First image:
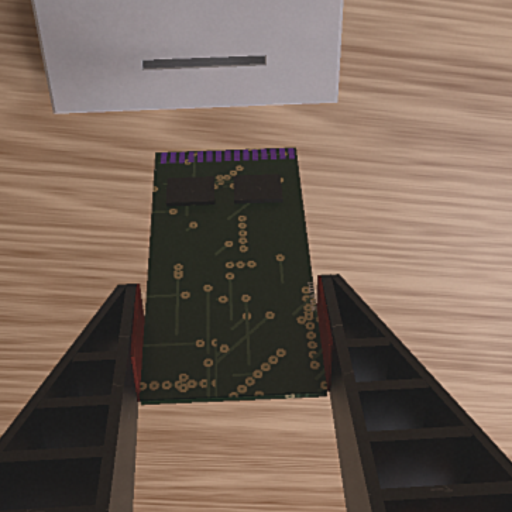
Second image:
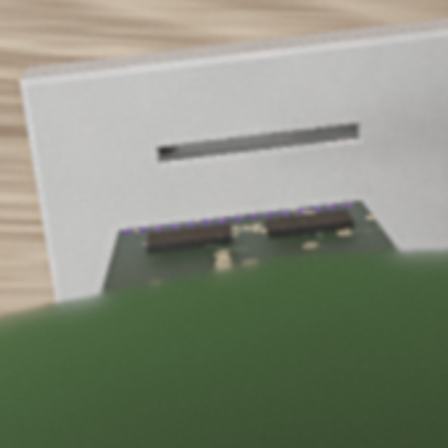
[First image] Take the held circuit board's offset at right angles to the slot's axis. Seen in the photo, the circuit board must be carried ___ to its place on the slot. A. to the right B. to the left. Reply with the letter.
B

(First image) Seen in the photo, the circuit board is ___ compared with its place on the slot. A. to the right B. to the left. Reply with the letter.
A

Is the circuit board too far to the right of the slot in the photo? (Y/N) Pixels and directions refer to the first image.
Y

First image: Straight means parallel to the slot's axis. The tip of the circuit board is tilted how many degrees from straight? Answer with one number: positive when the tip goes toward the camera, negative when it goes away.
+5°
